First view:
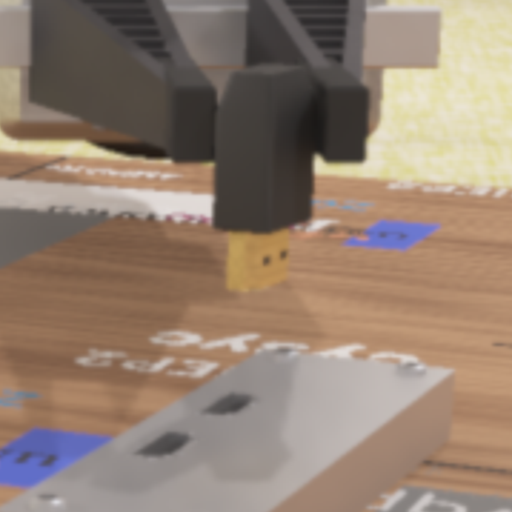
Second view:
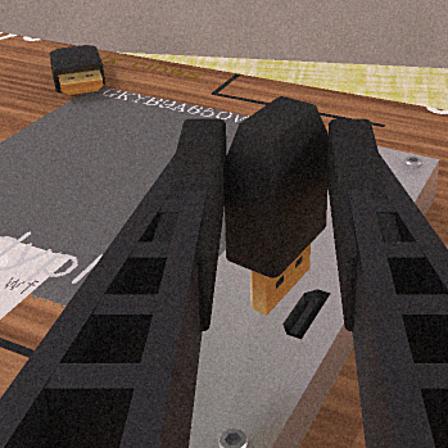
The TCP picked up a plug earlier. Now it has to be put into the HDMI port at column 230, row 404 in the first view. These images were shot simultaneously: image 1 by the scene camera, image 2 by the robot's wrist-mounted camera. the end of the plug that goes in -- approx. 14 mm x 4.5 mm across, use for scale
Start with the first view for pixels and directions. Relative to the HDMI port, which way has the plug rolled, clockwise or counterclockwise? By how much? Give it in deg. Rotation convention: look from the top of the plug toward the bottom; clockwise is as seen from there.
Clockwise, 5.9°
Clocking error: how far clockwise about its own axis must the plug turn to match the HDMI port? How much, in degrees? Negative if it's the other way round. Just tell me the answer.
-5.9
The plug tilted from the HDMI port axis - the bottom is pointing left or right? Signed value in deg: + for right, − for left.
0.5
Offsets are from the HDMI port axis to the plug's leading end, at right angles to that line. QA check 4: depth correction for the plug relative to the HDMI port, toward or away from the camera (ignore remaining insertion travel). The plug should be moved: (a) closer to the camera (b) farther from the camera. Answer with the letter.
a
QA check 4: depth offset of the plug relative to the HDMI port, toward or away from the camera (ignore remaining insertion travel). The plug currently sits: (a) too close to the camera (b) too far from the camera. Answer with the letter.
b
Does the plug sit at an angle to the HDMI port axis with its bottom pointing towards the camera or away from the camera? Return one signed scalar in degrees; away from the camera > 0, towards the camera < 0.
-0.6
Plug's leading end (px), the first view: [260, 284]
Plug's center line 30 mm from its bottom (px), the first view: [267, 84]
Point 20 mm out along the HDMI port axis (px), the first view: [236, 272]
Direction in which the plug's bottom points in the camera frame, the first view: [0.00, 0.96, 0.27]
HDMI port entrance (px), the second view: [305, 311]
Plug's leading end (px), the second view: [277, 287]
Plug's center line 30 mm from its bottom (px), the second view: [278, 129]
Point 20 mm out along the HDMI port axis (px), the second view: [306, 224]
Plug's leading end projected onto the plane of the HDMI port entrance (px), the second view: [278, 359]
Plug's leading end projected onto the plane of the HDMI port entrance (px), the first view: [255, 385]
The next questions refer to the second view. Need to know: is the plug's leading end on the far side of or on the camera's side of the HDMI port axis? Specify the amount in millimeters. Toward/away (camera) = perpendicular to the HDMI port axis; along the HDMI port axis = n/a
Camera's side, 12.4 mm
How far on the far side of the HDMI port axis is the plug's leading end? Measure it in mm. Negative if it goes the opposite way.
-12.4
